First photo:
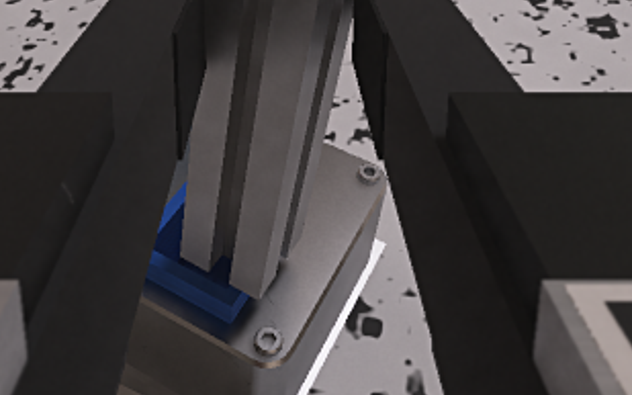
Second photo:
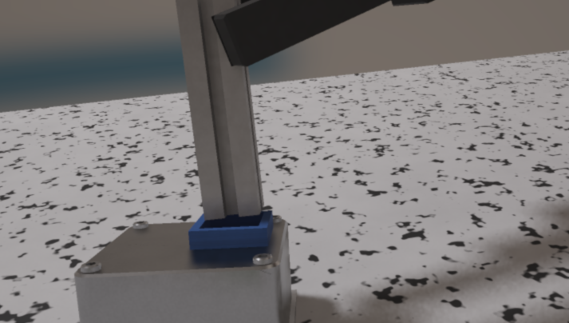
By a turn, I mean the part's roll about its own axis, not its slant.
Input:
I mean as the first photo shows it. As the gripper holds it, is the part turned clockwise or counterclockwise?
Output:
Clockwise
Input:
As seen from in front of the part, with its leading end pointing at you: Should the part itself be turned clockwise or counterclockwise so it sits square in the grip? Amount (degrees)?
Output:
Clockwise, 28.3°
